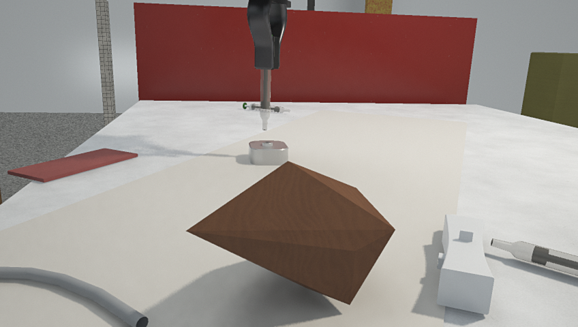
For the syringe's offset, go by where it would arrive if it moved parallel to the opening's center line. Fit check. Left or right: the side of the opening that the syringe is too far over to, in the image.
Left
